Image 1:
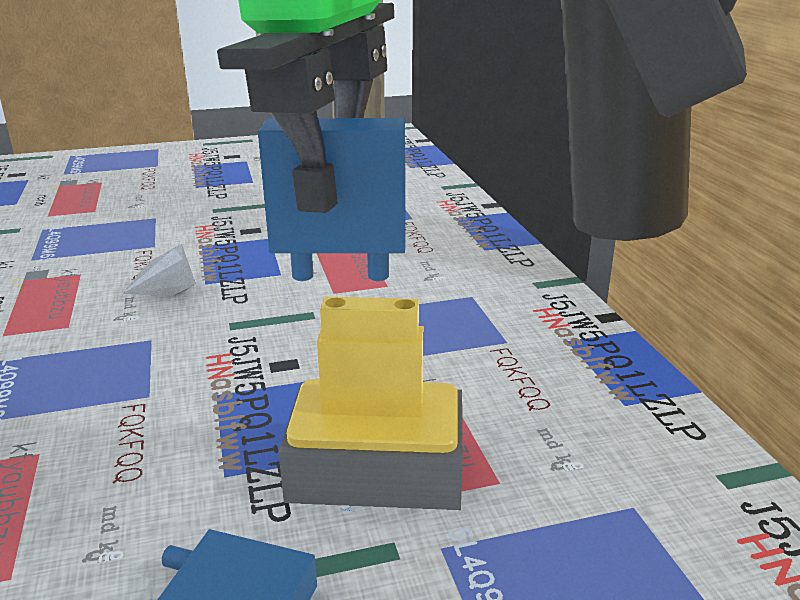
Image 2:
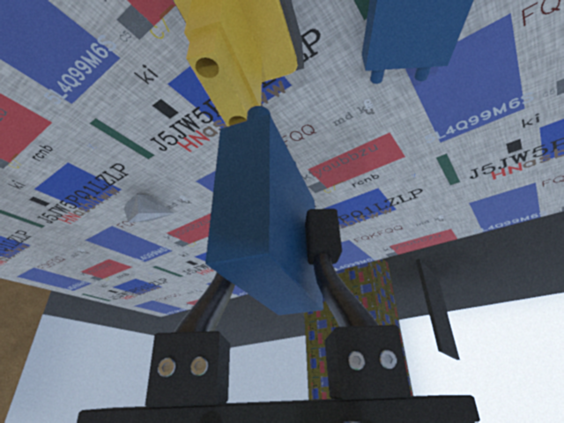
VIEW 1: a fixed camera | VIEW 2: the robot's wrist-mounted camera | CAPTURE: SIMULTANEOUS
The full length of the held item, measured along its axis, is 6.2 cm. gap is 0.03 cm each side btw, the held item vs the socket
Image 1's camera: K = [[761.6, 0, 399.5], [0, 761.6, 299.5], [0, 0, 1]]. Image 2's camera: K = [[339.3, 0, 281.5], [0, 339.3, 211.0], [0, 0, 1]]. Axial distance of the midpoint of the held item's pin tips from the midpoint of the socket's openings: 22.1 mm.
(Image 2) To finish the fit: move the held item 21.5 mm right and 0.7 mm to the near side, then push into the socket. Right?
No. That move goes the wrong way. Roll the held item 3 deg clockwise, as seen from its rear end. Move the held item 21.5 mm left and 0.7 mm to the near side. Then guide it straight in.
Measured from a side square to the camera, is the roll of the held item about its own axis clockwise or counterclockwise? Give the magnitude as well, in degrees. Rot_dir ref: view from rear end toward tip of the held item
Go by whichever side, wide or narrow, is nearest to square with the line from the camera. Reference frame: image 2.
Counterclockwise, 21 deg
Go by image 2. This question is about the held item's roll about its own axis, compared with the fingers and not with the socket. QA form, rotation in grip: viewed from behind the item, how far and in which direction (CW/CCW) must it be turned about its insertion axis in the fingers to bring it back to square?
20° CW
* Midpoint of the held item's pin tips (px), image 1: [340, 277]
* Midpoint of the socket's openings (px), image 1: [370, 303]
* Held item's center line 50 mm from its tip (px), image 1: [334, 156]
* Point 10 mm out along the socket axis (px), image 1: [369, 283]
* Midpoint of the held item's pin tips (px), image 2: [274, 141]
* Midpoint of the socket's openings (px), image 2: [224, 98]
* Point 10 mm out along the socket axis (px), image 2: [222, 114]
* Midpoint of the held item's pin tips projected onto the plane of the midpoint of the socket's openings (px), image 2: [273, 103]
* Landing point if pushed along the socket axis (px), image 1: [343, 324]
